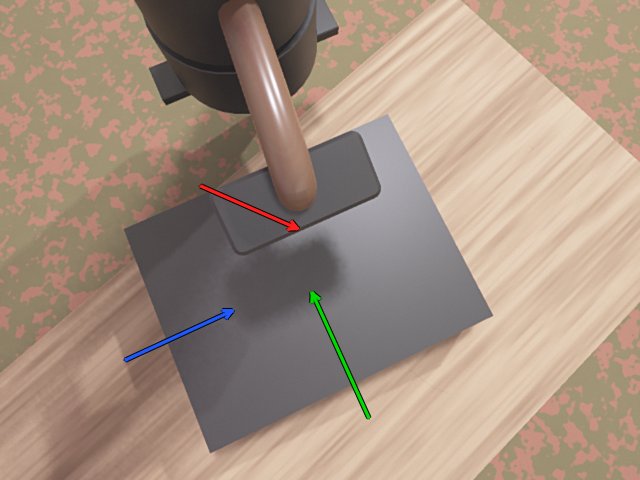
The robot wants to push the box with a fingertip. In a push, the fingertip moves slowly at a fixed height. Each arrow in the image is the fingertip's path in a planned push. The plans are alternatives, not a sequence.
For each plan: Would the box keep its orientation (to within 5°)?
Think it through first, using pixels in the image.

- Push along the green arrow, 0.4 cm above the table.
Center of mass: (306, 273)
Path: (368, 417) to (312, 293)
Looking along the push, its line passes 0.2 cm left of the center of mass.
That leaves almost no lever to turn it.
Answer: Yes.

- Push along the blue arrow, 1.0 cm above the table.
Center of mass: (306, 273)
Path: (125, 359) to (232, 310)
Looking along the push, its line passes 0.1 cm right of the center of mass.
That leaves almost no lever to turn it.
Answer: Yes.
